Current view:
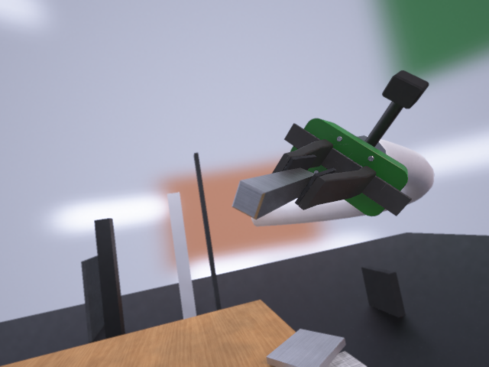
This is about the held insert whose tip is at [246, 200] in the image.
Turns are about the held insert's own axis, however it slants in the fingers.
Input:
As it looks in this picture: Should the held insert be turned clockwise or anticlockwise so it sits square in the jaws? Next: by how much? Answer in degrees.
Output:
13.1° clockwise

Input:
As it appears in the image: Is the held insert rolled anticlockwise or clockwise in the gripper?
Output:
Anticlockwise

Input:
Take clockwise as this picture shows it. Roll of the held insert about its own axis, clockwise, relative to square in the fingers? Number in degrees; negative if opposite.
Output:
-13.1
